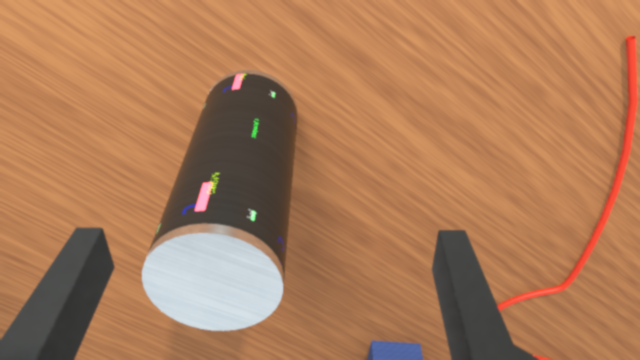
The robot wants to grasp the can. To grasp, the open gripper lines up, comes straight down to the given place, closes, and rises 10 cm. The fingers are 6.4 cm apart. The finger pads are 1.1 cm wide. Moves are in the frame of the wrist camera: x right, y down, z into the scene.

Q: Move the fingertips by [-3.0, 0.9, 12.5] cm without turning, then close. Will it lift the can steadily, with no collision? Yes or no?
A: Yes

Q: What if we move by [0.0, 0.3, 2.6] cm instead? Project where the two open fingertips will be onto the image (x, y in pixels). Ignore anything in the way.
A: [150, 245] and [412, 247]

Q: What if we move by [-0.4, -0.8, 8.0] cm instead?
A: [186, 196] and [373, 197]

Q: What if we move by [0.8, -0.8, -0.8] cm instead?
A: [137, 208] and [488, 211]

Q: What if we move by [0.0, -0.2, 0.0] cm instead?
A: [109, 235] and [434, 238]

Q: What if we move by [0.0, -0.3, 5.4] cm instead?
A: [179, 215] and [396, 217]

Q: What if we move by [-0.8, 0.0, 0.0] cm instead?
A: [67, 248] and [392, 250]

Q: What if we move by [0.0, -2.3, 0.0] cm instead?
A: [109, 131] and [434, 133]

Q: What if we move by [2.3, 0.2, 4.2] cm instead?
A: [250, 235] and [485, 237]
